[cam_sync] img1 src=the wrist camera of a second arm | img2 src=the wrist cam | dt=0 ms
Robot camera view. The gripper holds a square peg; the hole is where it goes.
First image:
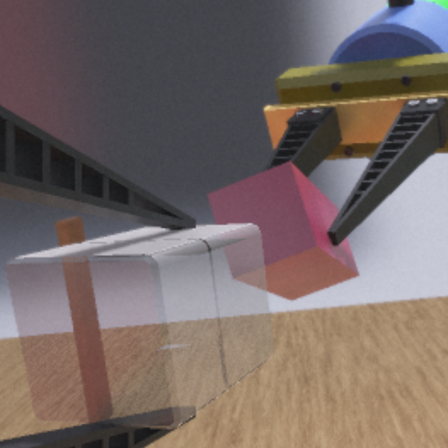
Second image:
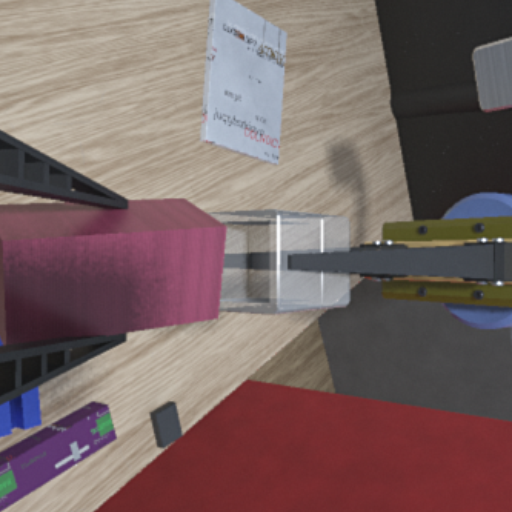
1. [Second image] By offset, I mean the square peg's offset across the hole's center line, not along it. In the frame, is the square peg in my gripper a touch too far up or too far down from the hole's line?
up
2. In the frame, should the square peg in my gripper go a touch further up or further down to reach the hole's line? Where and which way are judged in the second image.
down
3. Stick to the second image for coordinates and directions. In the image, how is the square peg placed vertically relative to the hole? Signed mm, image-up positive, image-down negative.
+1.7 mm
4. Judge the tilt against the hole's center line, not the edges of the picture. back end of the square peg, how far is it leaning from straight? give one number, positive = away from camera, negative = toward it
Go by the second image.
+20°
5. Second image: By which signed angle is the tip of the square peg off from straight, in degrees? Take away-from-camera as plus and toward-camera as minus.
-20°
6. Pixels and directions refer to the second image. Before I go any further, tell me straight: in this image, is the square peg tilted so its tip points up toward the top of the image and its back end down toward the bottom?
Yes
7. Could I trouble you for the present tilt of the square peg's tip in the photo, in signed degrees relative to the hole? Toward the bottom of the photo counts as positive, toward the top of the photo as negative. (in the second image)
-5°
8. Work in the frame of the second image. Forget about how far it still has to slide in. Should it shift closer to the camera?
No
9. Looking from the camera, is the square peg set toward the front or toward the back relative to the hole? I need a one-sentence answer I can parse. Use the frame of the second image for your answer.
It is set toward the front.
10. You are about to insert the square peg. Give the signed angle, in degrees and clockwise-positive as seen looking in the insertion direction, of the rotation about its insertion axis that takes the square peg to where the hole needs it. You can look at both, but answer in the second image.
-19°
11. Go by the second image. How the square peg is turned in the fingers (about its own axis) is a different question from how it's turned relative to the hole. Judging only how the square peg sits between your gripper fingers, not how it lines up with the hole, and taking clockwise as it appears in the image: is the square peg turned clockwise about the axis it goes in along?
Yes
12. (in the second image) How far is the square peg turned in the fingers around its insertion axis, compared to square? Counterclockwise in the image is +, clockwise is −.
-21°
